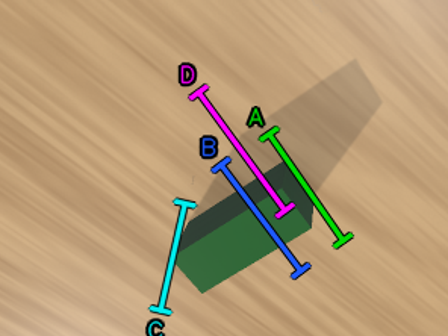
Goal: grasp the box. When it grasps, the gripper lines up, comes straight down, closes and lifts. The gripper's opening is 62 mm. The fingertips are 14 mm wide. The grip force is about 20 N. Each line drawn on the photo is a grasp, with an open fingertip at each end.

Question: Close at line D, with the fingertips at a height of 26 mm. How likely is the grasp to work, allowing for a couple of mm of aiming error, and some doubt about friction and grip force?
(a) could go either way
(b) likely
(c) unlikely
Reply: c
